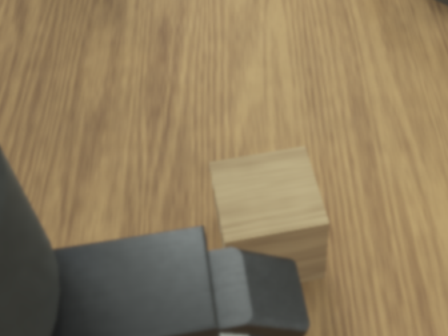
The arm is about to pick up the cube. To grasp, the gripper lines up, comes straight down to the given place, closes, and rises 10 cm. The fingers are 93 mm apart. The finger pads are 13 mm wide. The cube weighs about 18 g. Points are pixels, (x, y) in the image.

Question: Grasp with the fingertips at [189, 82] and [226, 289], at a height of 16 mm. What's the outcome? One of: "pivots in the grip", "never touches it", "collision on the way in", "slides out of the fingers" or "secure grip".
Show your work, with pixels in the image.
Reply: Way in: clear.
The fingers overlap it by 15 mm from their tips.
They meet a corner or a slope.
That's too steep for friction to hold.
Answer: slides out of the fingers
